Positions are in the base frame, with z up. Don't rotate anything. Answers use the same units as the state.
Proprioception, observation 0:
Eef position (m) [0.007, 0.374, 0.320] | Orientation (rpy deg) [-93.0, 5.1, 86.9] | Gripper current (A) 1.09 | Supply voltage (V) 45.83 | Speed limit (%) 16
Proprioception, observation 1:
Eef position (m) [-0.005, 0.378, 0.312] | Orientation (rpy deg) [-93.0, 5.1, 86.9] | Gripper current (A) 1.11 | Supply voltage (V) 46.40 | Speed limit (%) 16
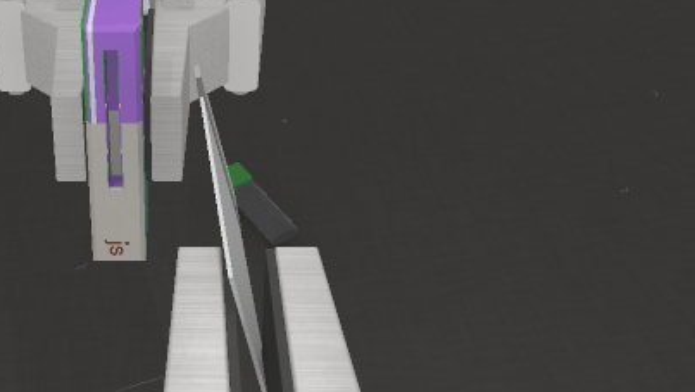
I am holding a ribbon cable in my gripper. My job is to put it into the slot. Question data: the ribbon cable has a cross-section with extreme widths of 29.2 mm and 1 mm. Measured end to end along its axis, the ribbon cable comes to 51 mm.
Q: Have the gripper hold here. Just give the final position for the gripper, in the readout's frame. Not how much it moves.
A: [-0.005, 0.378, 0.312]
